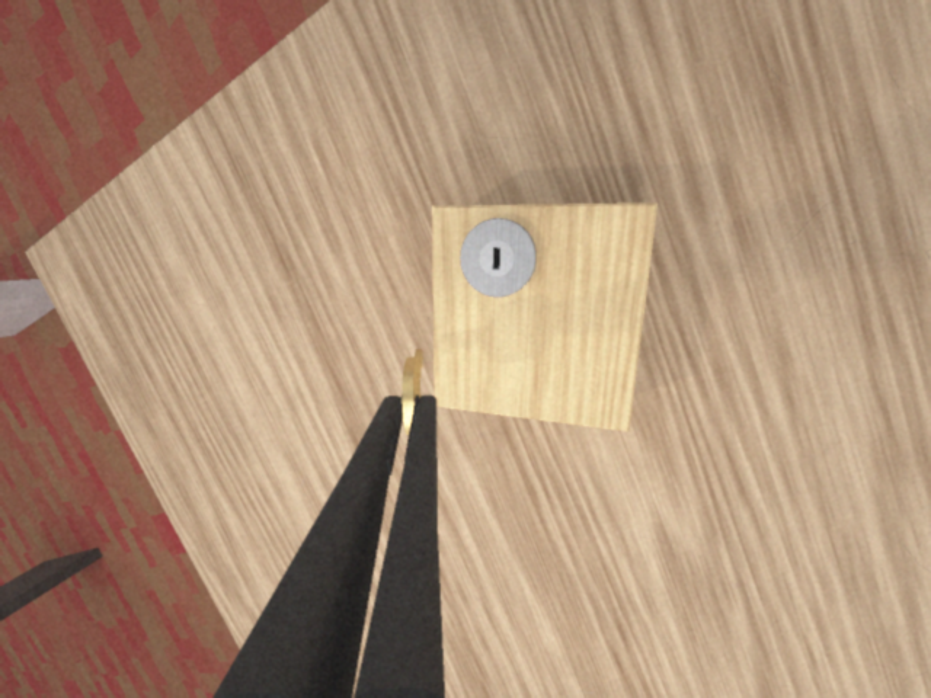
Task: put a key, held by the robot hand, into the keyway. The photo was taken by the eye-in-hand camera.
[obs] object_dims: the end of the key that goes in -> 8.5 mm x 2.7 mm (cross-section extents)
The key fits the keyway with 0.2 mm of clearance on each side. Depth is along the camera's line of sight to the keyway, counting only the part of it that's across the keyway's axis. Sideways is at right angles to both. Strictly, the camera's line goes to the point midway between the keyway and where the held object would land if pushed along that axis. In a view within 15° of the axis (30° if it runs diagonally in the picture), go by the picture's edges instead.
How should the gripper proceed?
Swing the key's tail end 16.0 degrees toward the top of the picture and 12.8 degrees away from the viewer, pivoting on its tip. Shift the key 23.4 mm toward the top of the picture and 49.8 mm toward the viewer. Then push it straight in.

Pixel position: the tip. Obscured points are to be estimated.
[419, 355]

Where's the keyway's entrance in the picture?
[496, 258]

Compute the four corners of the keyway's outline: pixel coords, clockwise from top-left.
[493, 247], [500, 247], [499, 269], [492, 269]

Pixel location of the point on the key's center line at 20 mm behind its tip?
[416, 375]

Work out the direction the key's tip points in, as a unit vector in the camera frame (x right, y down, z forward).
[-0.02, -0.40, 0.92]

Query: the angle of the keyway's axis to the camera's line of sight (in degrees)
13.0

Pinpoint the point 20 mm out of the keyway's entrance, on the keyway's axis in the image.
[484, 260]

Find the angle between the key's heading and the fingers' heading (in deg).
0.0

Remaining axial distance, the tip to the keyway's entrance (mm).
Unclear from nearly end-on: probably 0 to 9 mm. A look from the side would settle it.

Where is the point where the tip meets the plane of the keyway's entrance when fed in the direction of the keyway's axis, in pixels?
[421, 353]

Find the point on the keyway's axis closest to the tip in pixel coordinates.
[495, 258]
